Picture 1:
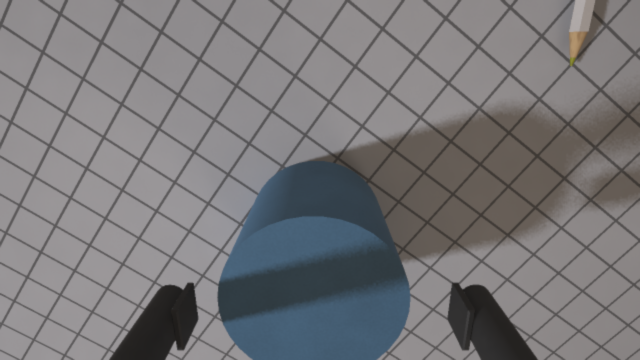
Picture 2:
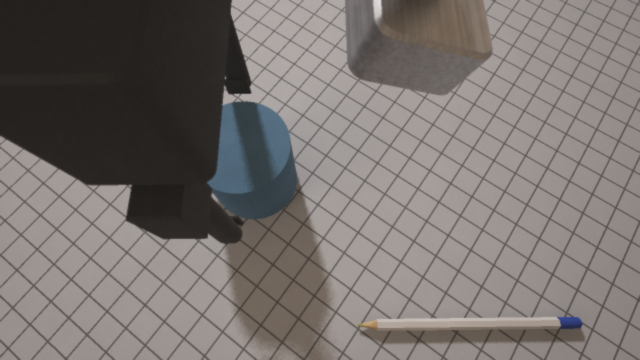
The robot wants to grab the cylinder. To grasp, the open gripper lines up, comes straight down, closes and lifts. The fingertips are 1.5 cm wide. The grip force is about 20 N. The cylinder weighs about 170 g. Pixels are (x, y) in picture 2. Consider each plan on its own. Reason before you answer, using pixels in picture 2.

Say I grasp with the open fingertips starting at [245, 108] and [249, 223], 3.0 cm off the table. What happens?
Way in: clear.
The fingers overlap it by 3.2 cm from their tips.
Width at the pads: 6.2 cm
Once gripped, the pads press on it head-on.
Weight: about 170 g
Center of mass: [249, 164], 0.2 cm horizontally from the middle of where it's gripped
The pads can hold that.
Answer: It's held firmly, and lifts cleanly.

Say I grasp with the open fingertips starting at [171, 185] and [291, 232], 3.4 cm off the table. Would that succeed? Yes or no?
Way in: clear.
The fingers overlap it by 2.8 cm from their tips.
They meet a corner or a slope.
That's too steep for friction to hold.
Answer: No

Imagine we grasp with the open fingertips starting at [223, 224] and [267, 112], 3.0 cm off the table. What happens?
Way in: clear.
The fingers overlap it by 3.2 cm from their tips.
Width at the pads: 6.2 cm
Once gripped, the pads press on it head-on.
Weight: about 170 g
Center of mass: [249, 164], 0.2 cm horizontally from the middle of where it's gripped
The pads can hold that.
Answer: It's held firmly, and lifts cleanly.

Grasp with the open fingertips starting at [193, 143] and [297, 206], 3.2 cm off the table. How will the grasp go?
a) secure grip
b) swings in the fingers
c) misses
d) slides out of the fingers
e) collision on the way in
Way in: clear.
The fingers overlap it by 3.0 cm from their tips.
Width at the pads: 6.2 cm
Once gripped, the pads press on it head-on.
Weight: about 170 g
Center of mass: [249, 164], 0.8 cm horizontally from the middle of where it's gripped
The pads can hold that.
Answer: a

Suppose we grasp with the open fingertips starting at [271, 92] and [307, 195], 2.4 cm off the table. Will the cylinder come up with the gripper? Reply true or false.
Way in: clear.
The fingers overlap it by 3.8 cm from their tips.
They only catch its edge, so the first finger pushes it aside.
Answer: false
